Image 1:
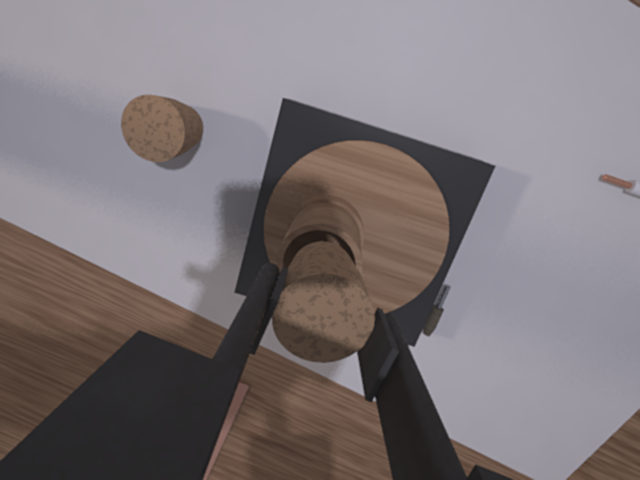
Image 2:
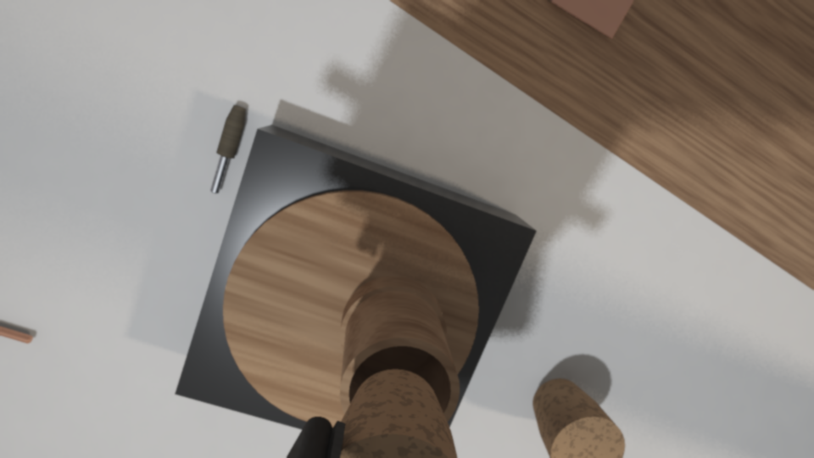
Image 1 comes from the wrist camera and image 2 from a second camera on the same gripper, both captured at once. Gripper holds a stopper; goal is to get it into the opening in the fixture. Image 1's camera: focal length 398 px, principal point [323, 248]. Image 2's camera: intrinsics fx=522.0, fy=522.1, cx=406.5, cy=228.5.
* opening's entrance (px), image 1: [319, 265]
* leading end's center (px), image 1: [322, 270]
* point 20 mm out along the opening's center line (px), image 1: [315, 283]
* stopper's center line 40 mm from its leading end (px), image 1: [323, 318]
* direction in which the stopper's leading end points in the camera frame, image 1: [-0.01, -0.37, 0.93]
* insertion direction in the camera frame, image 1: [0.07, -0.33, 0.94]
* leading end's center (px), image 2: [395, 409]
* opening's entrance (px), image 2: [400, 392]
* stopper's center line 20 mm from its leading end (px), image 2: [393, 447]
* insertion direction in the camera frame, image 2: [-0.07, -0.24, 0.97]
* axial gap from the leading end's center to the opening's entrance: 0.8 cm
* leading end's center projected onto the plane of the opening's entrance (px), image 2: [394, 395]
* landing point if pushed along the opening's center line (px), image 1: [323, 263]
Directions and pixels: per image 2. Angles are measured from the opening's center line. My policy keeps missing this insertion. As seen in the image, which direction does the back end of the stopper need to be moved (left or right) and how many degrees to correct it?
Right, 4.0 degrees
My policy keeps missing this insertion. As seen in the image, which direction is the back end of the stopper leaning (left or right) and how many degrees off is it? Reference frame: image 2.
Left, 4.0 degrees
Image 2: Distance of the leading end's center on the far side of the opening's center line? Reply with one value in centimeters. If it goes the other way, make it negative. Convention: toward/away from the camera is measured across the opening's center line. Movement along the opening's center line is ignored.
0.1
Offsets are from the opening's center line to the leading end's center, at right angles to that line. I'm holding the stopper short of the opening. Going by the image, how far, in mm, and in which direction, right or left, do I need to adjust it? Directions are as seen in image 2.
2 mm, right
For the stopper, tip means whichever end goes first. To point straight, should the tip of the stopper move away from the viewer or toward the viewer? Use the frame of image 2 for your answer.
toward
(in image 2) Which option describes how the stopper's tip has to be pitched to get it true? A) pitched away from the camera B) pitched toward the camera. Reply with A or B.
B
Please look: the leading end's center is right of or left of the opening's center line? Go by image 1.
right
